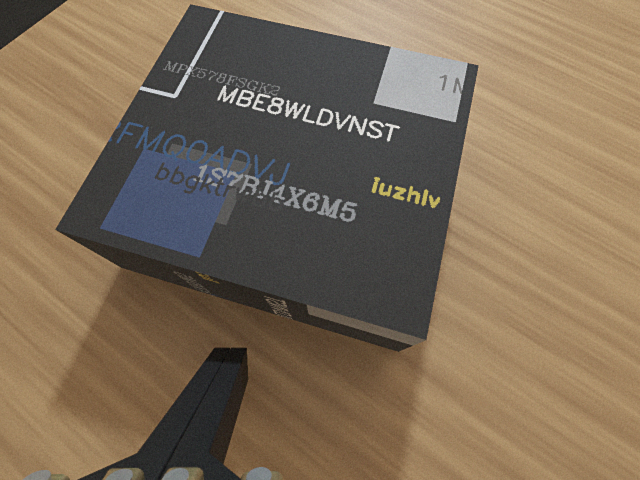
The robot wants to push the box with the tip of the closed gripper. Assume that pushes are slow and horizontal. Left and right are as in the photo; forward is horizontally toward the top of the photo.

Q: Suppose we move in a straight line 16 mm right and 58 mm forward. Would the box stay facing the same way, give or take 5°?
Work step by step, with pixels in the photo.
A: The push goes from (231, 364) to (282, 212).
In the photo, it goes mostly up.
The center of mass is at (290, 171). Projected to the push's height, it's at (292, 182).
The push's line passes through the center of mass.
Pushing up, through the center of mass, slides it with almost no turn.
Answer: Yes
